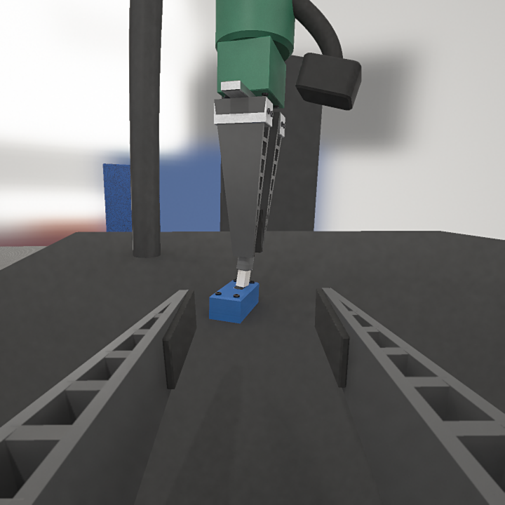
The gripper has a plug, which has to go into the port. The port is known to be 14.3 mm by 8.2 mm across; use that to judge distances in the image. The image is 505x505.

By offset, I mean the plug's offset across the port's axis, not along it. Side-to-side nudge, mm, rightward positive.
-2 mm
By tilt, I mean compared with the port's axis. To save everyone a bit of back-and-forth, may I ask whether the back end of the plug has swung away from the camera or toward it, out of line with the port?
Away
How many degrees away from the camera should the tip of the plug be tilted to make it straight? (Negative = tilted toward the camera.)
6°
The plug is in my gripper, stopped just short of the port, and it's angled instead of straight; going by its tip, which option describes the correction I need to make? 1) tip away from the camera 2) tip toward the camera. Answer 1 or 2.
1
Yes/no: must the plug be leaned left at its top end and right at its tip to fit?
yes
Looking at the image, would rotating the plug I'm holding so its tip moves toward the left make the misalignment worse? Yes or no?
Yes
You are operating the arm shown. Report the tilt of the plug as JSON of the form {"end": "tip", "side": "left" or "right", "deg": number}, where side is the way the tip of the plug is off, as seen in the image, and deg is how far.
{"end": "tip", "side": "left", "deg": 7}
